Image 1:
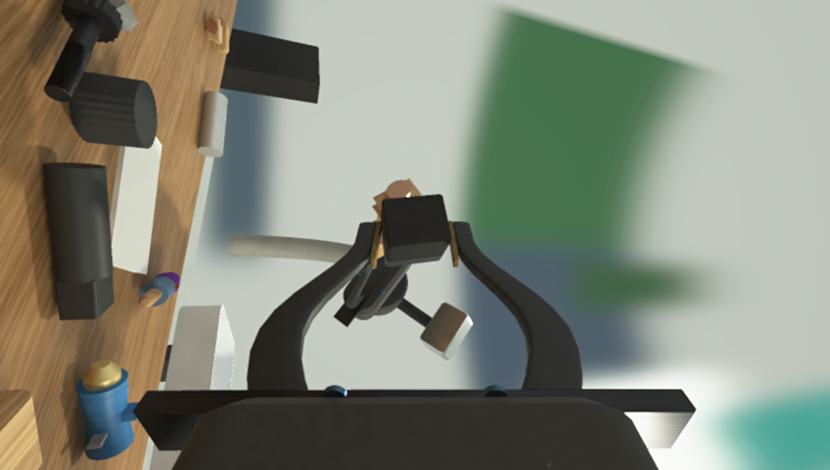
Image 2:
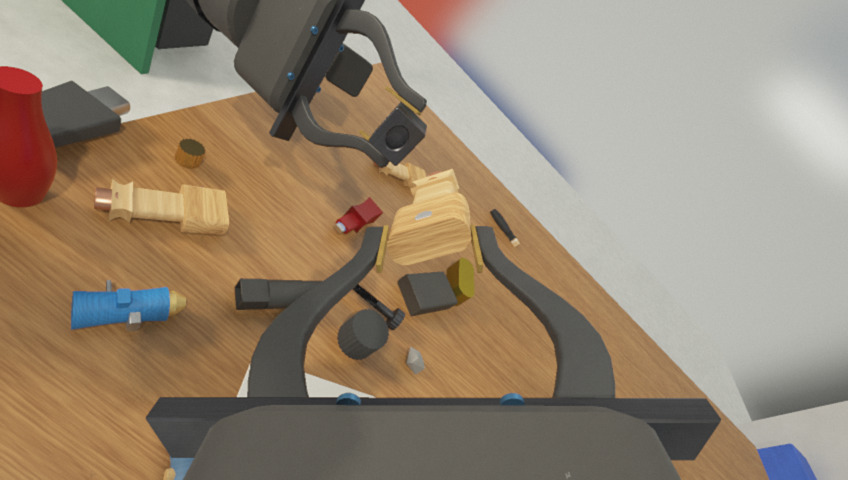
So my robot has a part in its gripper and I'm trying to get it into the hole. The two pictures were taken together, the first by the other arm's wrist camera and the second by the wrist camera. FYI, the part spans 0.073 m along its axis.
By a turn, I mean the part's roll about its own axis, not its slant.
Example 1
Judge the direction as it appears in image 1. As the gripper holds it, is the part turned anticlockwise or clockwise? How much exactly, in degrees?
Clockwise, 19.4°
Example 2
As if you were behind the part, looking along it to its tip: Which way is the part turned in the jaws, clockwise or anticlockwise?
Anticlockwise
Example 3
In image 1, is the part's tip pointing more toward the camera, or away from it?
Toward
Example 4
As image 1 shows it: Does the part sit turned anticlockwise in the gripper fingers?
No
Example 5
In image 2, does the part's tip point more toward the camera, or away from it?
Away
